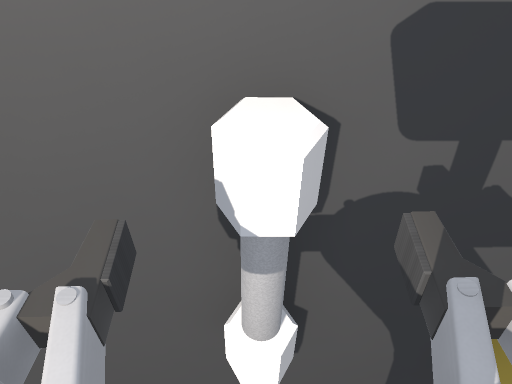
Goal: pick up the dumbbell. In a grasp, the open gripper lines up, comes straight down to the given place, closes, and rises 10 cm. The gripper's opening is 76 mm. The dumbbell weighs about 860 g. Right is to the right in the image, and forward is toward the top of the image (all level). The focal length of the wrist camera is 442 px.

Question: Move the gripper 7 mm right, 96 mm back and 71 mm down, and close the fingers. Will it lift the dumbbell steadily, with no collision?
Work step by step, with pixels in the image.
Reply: Open fingertips: (203, 254) and (341, 250)
Their height above the table: 8 mm
Way in: clear.
The fingers overlap it by 24 mm from their tips.
Width at the pads: 24 mm
Once gripped, the pads press on it head-on.
Weight: about 860 g
Center of mass: (263, 273), 3 mm horizontally from the middle of where it's gripped
The pads can hold that.
Answer: Yes

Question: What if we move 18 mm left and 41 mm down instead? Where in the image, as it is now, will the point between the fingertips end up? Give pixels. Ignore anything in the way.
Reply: (210, 144)

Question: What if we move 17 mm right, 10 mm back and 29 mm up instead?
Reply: (331, 344)

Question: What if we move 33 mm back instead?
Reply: (262, 297)
